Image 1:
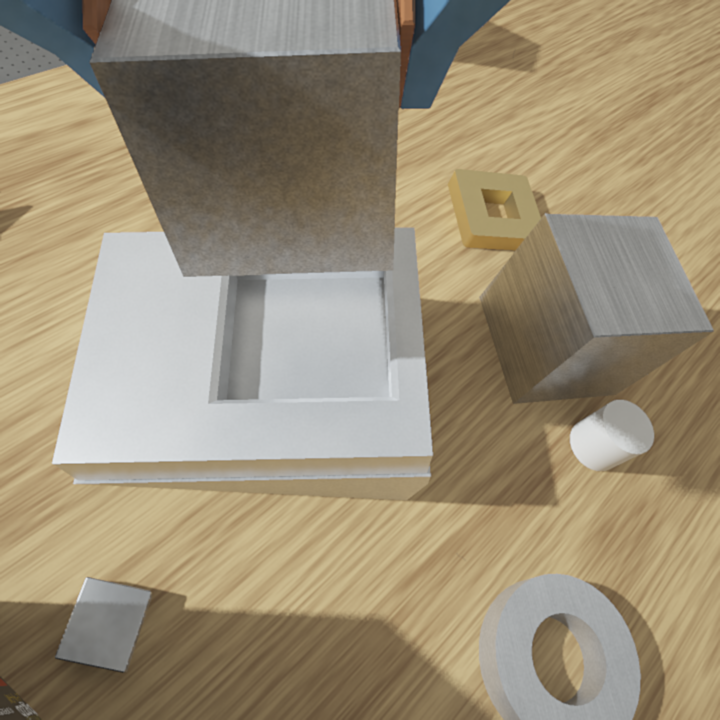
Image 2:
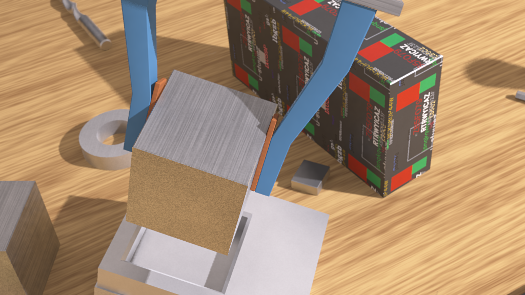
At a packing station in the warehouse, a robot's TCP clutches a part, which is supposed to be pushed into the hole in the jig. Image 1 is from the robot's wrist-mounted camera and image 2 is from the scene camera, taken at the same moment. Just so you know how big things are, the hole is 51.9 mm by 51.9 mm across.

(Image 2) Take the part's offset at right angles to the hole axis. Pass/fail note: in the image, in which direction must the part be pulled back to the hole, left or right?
Right

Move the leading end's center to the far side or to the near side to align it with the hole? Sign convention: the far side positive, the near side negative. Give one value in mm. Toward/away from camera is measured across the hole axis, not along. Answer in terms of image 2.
+9.8

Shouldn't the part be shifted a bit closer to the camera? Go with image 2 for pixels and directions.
No

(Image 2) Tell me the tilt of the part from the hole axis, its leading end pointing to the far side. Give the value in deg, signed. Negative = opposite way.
+3.7

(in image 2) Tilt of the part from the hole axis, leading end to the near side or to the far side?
far side
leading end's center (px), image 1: [292, 199]
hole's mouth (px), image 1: [305, 320]
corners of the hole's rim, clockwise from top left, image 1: [229, 255], [385, 252], [392, 394], [215, 397]
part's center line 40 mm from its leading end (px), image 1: [268, 51]
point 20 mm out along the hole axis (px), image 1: [299, 283]
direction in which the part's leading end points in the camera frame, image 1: [0.03, 0.52, 0.86]
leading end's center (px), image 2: [193, 198]
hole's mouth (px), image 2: [189, 235]
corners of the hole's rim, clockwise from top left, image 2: [160, 186], [248, 215], [221, 290], [125, 258]
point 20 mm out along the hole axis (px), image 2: [194, 212]
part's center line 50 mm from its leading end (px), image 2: [207, 131]
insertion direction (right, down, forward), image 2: [-0.19, 0.68, 0.71]
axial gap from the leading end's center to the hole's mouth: 43.1 mm
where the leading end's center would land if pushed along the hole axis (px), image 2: [183, 250]
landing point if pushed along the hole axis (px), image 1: [306, 293]
